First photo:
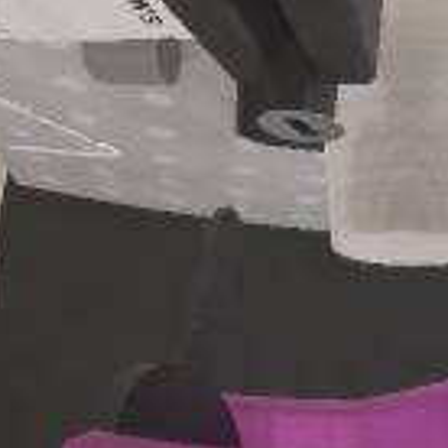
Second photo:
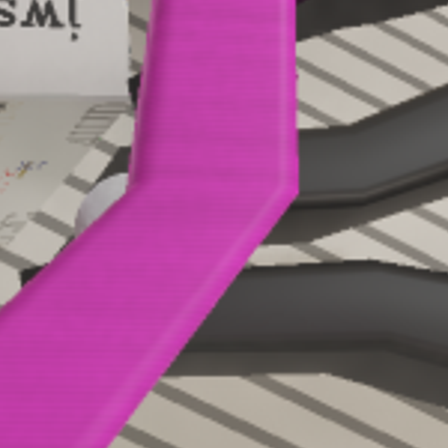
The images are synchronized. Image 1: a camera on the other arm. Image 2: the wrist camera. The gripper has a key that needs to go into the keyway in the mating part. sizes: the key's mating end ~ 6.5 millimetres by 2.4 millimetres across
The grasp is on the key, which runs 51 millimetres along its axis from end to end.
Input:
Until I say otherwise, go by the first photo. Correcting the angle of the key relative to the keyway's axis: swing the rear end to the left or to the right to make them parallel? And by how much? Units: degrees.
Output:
right, 5°
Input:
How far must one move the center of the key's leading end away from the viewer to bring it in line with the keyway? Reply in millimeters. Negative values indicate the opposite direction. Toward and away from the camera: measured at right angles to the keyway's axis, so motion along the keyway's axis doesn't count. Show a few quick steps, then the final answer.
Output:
The first photo: tip at (228, 211), keyway at (301, 127)
The second photo: tip at (138, 96), keyway at (134, 233)
Let g be the gap along the axis, d the offset away from the first photo's camera, and s the offset to the right in the first photo
s ≈ -8.7 mm
In the first photo it looks 13.3 mm out along the axis: 0.94 g + 0.35 d + 0.01 s = 13.3
In the second photo it looks -8.9 mm across the axis (right is positive): -0.88 d + 0.47 s = -8.9
Solving: g = 12.2 mm, d = 5.5 mm
So: -5.5
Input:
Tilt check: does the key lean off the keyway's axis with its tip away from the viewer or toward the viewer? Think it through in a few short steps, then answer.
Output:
If it were straight, the key would be seen about 77° from end-on
It's seen about 56° from end-on
Its rear end leans 77 - 56 = 21° toward the viewer, so its tip points away from the viewer
So: away
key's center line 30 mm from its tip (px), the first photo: (184, 407)
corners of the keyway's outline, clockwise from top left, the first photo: (281, 118), (298, 117), (320, 135), (304, 136)
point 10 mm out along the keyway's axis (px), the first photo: (293, 195)
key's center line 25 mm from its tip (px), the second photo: (316, 13)
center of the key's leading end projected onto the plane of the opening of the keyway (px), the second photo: (109, 137)
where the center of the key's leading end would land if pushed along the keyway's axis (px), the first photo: (240, 129)
